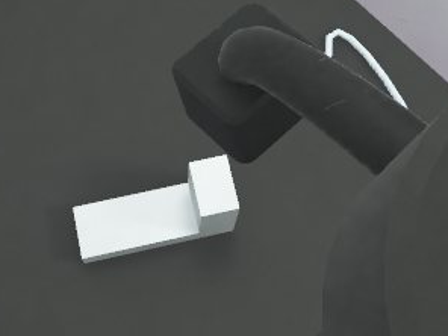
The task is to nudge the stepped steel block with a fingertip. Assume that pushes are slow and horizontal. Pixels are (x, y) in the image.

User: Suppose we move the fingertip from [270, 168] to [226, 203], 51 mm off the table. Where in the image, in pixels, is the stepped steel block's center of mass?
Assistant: [176, 209]

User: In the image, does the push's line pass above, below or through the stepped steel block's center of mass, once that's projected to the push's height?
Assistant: Below it

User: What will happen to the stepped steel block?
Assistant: It slides, and turns clockwise by about 10° (seen from above).
